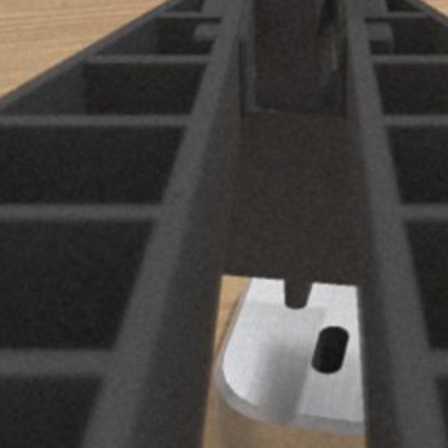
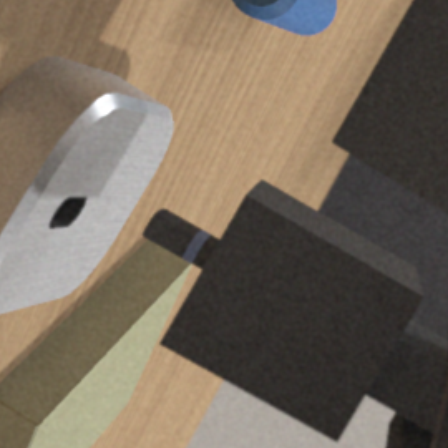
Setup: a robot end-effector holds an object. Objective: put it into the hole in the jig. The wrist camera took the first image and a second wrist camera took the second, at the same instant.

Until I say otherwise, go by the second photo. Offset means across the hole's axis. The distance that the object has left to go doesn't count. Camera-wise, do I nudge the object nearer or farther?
farther

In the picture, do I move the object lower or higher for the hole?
Move it lower in the picture.

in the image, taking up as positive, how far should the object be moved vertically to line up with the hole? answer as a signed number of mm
-5 mm

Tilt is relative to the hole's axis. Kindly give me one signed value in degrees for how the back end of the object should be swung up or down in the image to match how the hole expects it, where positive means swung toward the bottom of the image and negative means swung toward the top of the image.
+2.3°

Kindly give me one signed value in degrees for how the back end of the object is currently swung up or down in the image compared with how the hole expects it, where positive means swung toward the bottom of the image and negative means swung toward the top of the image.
-2.3°

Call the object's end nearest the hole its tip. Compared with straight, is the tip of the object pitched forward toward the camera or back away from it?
The tip is pitched forward toward the camera.

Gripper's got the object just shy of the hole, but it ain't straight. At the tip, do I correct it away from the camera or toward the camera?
Away

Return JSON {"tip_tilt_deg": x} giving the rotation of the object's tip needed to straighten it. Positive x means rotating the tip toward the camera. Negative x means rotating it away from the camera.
{"tip_tilt_deg": -6.5}
